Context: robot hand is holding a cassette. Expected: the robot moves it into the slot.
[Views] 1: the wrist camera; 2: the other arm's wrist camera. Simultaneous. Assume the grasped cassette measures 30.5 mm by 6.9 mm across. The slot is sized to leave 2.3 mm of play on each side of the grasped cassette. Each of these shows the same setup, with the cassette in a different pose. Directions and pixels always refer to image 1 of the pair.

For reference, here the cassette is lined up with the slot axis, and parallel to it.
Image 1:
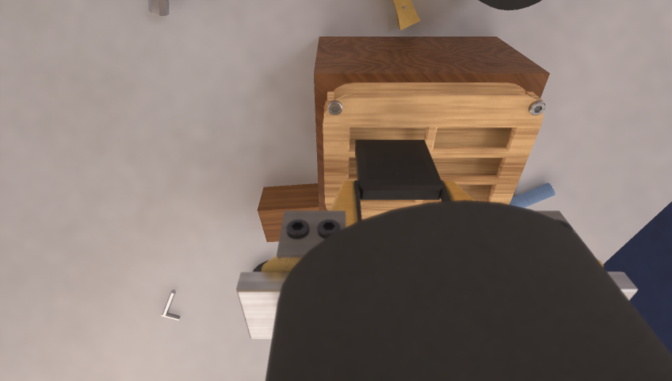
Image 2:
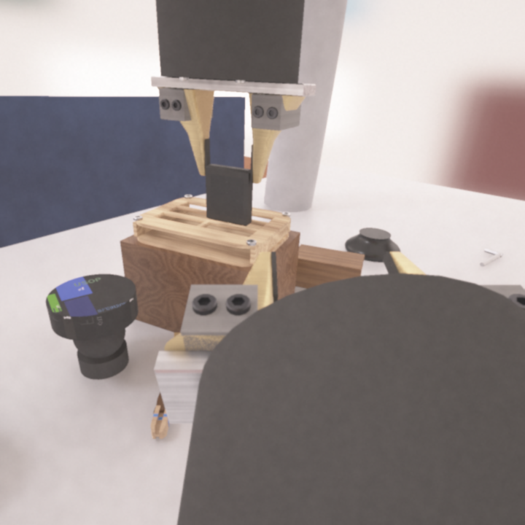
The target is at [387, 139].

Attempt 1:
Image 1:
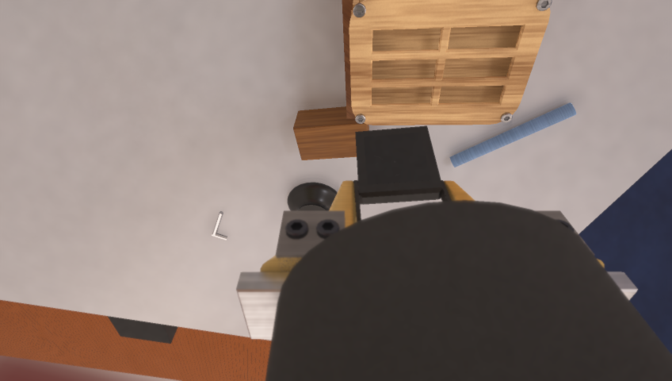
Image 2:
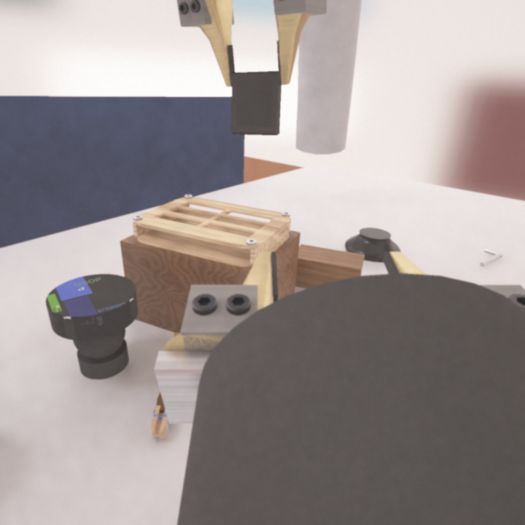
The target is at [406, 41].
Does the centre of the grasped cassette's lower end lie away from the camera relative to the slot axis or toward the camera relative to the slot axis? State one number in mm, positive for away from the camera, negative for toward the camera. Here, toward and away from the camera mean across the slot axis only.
14.9

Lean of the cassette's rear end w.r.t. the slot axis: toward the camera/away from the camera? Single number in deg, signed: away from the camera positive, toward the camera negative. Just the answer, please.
8

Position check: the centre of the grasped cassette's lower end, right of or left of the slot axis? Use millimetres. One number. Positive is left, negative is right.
12.3

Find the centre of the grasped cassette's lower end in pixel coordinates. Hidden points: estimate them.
[390, 132]

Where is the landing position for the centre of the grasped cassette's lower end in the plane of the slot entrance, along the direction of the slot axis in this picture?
[386, 72]

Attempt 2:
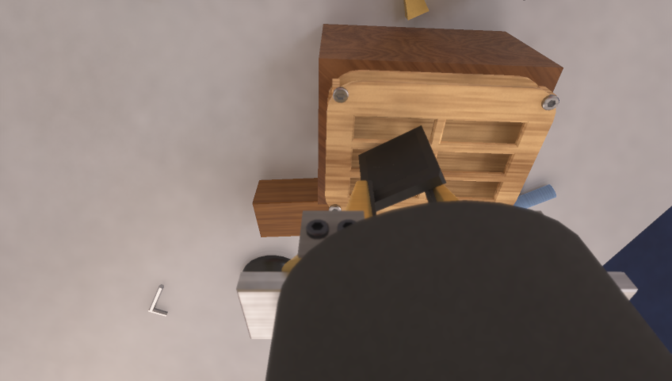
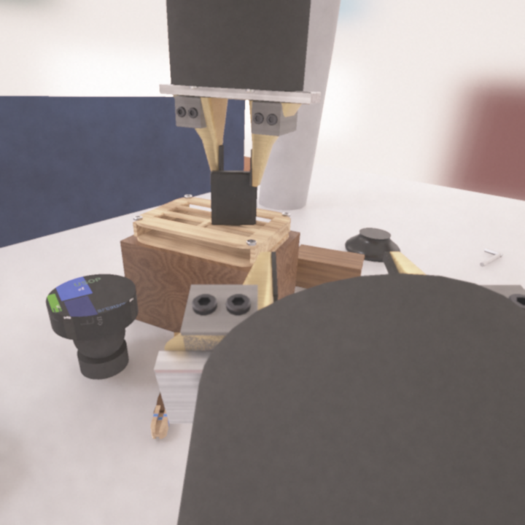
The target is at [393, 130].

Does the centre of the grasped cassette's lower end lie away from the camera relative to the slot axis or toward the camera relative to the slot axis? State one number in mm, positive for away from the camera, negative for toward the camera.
6.0

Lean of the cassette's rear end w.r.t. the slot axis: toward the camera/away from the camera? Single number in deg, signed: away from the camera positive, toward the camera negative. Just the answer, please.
0

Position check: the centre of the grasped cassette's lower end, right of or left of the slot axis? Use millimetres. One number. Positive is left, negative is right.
2.5

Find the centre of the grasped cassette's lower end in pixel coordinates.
[391, 144]

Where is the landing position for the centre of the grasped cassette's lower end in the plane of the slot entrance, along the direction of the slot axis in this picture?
[391, 143]

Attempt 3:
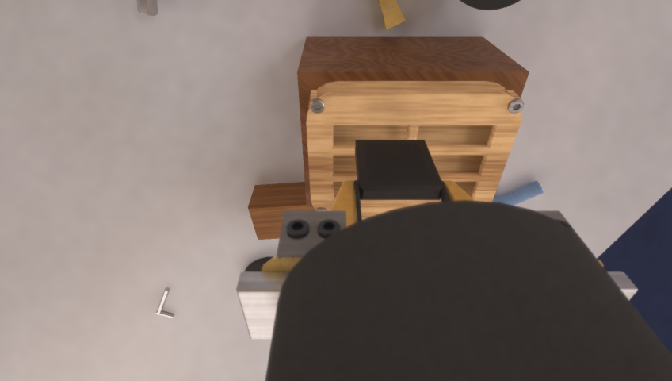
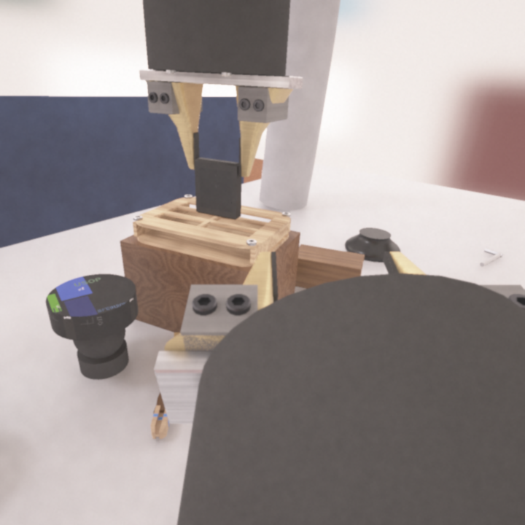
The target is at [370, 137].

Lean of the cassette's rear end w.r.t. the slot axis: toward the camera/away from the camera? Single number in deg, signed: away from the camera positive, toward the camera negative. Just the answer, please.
0

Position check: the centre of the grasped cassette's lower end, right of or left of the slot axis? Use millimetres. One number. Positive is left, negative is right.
-7.6

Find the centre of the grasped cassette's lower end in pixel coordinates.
[388, 144]

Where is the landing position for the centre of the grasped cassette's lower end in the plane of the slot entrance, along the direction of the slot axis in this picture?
[386, 136]

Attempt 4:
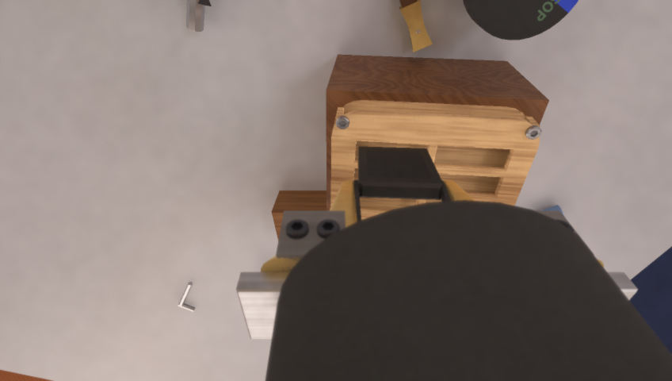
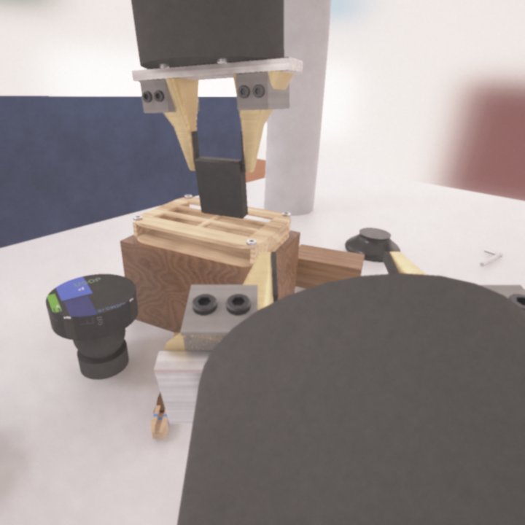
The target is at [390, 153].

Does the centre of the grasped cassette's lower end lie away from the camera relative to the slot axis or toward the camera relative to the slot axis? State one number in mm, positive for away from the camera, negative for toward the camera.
-7.2

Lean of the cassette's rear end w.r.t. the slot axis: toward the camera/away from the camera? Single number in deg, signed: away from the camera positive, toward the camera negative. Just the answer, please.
-7

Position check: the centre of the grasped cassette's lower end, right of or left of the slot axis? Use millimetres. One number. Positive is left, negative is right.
-0.5

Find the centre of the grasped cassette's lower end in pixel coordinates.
[391, 153]

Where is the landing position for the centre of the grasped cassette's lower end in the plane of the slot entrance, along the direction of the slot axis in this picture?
[390, 140]

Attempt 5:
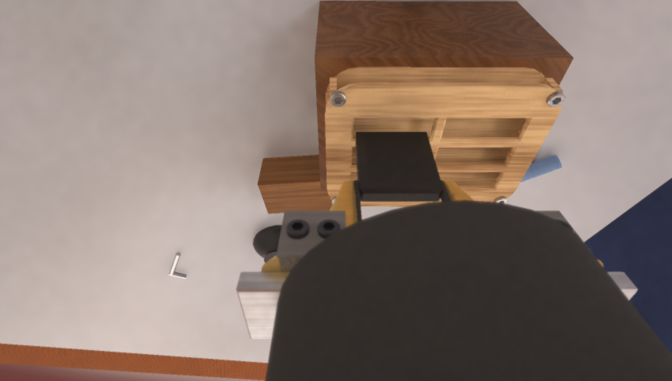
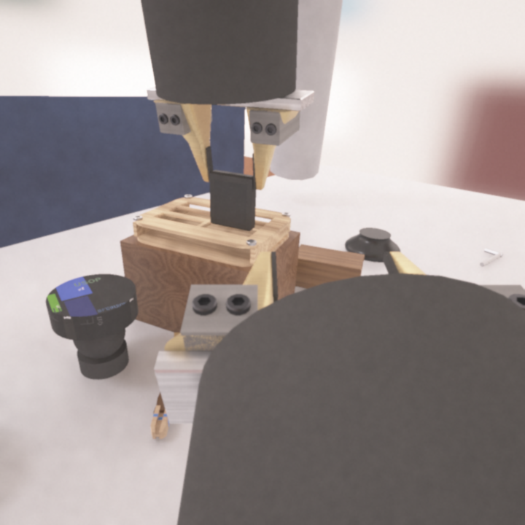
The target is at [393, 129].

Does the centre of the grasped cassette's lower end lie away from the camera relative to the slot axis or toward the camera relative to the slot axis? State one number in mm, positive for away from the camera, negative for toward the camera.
2.5

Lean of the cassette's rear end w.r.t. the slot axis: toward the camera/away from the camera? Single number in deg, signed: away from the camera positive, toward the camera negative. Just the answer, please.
0

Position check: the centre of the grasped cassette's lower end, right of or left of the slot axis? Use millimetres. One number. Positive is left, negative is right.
1.9

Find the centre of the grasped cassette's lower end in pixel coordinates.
[390, 136]

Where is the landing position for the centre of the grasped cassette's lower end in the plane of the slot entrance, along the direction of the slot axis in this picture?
[389, 135]
